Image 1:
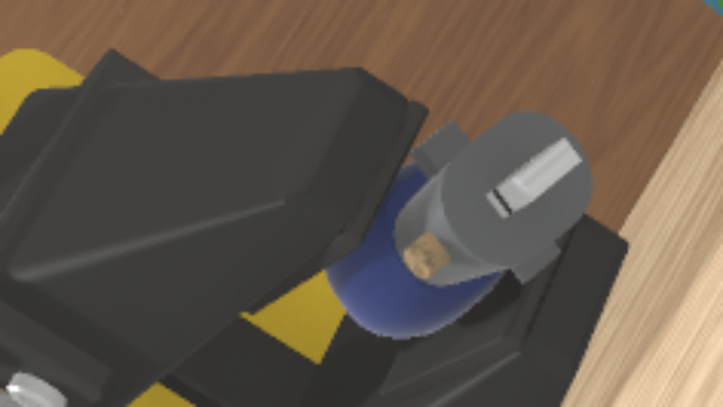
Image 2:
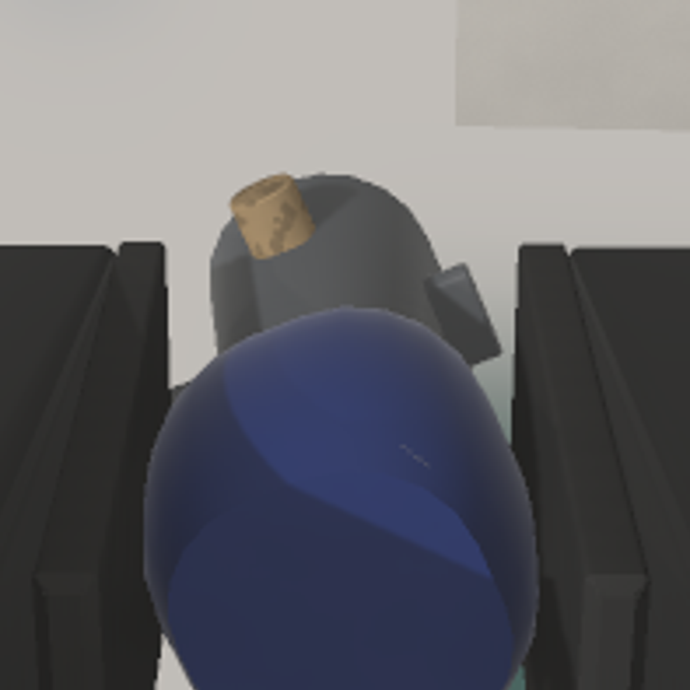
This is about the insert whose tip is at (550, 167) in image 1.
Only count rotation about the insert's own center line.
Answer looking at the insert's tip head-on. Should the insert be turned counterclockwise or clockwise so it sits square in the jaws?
Counterclockwise

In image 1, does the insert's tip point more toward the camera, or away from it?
Toward

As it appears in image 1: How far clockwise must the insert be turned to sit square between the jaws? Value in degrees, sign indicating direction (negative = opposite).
-23.0

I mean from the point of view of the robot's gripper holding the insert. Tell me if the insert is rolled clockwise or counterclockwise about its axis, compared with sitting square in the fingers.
Counterclockwise

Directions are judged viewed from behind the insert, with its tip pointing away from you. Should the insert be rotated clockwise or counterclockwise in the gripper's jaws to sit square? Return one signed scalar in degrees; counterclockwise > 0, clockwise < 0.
-23.0
